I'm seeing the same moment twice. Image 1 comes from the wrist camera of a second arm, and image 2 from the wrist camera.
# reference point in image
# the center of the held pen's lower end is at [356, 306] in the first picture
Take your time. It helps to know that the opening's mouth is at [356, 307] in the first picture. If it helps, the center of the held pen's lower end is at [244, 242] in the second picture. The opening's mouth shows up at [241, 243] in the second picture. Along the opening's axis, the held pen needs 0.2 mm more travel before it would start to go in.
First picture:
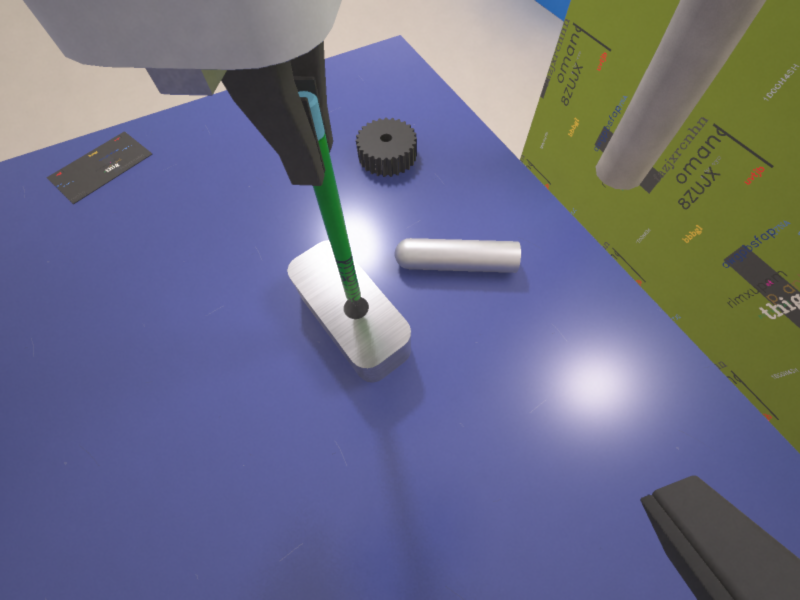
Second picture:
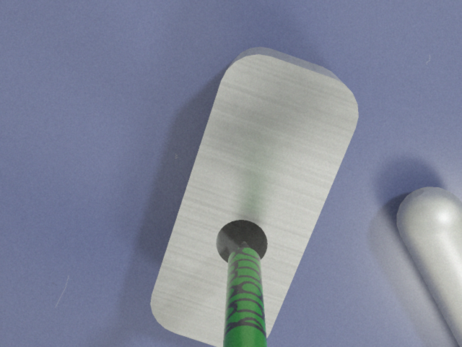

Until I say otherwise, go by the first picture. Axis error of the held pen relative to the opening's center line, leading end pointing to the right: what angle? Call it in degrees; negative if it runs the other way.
-1
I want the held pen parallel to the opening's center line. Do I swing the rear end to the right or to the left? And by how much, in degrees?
1° left
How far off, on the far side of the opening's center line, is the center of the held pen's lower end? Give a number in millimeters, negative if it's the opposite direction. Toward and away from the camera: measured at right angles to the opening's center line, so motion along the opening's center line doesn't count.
0.9
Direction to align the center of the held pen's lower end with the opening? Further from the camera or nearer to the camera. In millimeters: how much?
0.9 mm nearer
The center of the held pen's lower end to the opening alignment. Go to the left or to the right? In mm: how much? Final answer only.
0.4 mm left
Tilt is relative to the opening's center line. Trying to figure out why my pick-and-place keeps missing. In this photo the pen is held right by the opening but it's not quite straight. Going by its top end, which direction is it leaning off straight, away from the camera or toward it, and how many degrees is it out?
Away from the camera, 3°
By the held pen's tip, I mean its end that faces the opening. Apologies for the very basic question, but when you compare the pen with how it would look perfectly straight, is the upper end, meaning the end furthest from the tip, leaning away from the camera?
Yes
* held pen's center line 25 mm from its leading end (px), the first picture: [351, 286]
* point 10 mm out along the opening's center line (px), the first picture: [354, 301]
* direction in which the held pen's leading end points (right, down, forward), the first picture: [0.02, 0.51, 0.86]
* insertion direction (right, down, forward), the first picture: [0.02, 0.47, 0.88]
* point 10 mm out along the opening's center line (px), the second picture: [240, 256]
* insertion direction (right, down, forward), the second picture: [0.06, -0.30, 0.95]
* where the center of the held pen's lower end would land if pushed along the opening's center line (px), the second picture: [244, 242]
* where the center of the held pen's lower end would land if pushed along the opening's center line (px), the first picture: [356, 306]
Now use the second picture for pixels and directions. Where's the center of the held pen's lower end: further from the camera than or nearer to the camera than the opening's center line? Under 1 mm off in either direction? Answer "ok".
ok
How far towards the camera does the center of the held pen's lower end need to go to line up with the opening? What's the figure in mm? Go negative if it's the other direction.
-0.5
